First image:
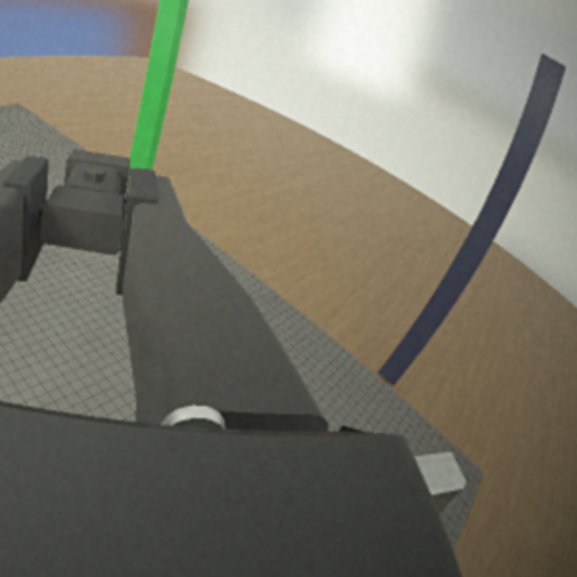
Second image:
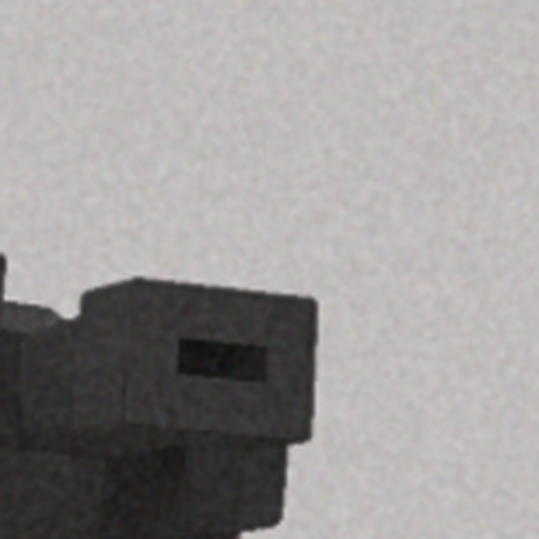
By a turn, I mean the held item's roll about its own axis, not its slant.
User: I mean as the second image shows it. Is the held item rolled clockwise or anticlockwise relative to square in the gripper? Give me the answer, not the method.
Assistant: Anticlockwise
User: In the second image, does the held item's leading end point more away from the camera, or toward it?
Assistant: Toward
